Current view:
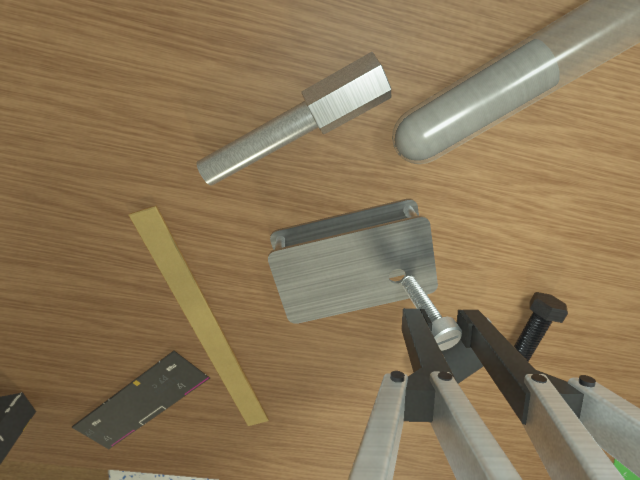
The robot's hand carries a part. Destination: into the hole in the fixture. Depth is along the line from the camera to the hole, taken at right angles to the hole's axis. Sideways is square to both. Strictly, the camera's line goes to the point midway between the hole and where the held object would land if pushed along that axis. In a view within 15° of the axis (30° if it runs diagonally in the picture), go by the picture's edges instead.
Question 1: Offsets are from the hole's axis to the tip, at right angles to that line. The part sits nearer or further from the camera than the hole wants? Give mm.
Further, 4.4 mm.

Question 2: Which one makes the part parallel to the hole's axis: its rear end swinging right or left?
Left

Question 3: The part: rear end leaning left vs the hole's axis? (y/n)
No

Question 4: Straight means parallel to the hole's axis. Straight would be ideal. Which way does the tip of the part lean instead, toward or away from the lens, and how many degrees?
Toward the lens, 16°

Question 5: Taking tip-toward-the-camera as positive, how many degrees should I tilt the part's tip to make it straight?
-16 degrees

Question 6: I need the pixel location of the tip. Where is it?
(408, 281)

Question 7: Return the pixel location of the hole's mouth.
(397, 276)

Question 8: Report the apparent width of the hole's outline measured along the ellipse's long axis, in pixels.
17

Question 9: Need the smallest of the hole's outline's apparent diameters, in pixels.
14

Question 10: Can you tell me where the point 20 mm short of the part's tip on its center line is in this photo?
(426, 308)

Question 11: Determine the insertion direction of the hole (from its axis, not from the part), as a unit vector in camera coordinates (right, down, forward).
[-0.06, -0.45, 0.89]

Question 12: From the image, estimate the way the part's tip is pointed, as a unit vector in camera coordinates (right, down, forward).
[-0.29, -0.59, 0.75]

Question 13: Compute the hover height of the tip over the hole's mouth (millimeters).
1.2

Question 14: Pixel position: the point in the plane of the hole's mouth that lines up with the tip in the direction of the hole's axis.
(407, 279)
